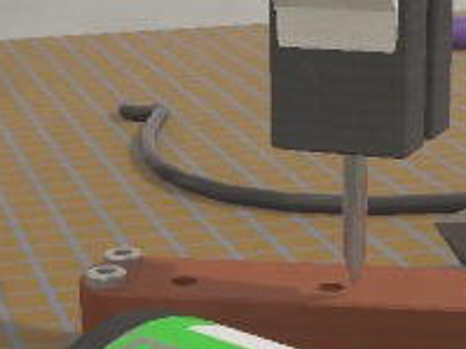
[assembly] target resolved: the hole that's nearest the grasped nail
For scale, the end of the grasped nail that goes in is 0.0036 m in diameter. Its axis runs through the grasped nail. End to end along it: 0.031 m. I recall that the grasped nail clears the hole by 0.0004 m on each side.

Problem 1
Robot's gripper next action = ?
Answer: Shift the grasped nail 4 mm left and 4 mm farther from the camera. Then guide it straight in.
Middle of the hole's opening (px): (330, 287)
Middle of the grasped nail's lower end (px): (354, 287)
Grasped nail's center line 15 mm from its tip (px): (355, 191)
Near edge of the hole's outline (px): (330, 291)
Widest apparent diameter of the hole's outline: 28 px
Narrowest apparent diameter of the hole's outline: 9 px
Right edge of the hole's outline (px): (344, 287)
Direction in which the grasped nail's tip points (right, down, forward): [0.02, 0.92, 0.38]
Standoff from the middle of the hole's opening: 1 mm
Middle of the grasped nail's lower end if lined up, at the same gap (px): (330, 278)
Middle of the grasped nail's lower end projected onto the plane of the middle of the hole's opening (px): (354, 295)
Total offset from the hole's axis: 6 mm
